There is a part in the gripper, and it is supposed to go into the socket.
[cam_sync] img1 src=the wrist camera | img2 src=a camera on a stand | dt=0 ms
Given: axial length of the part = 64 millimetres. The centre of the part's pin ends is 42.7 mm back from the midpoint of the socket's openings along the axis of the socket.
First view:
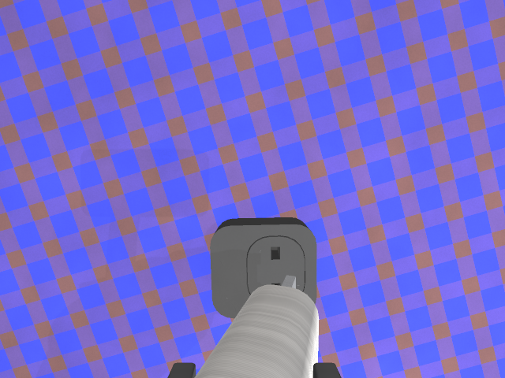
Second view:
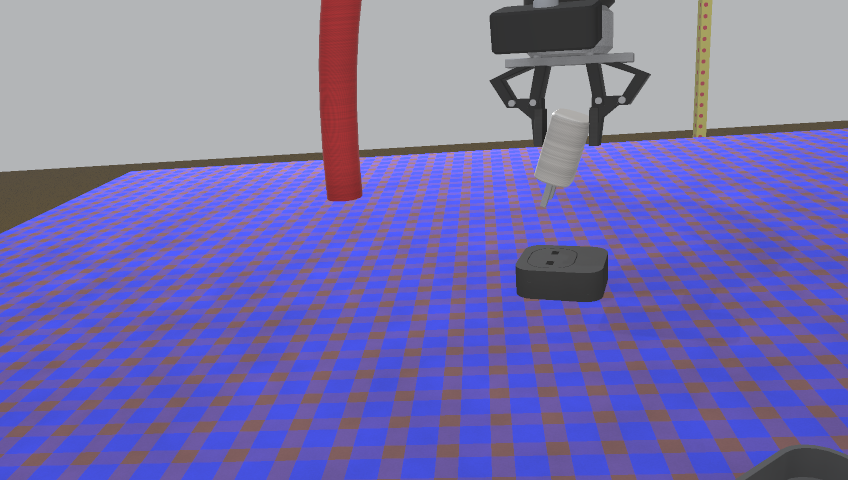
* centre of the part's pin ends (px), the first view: (291, 307)
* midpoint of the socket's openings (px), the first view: (275, 271)
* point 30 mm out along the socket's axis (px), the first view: (280, 296)
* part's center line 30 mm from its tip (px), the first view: (274, 355)
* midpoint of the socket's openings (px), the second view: (552, 257)
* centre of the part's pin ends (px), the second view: (546, 202)
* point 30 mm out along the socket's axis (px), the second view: (551, 218)
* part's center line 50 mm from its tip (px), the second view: (566, 135)
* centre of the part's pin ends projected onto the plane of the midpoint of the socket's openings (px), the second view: (547, 258)
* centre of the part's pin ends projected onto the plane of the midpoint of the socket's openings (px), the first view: (281, 268)
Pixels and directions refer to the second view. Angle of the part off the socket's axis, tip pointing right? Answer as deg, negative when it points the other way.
-17
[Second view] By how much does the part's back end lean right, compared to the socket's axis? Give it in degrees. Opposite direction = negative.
17
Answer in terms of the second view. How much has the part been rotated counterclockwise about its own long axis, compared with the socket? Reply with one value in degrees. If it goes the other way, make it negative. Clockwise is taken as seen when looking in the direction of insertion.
-1
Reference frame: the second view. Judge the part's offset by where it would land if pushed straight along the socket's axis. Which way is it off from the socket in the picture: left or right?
Left
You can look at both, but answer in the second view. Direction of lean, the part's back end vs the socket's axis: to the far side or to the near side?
near side
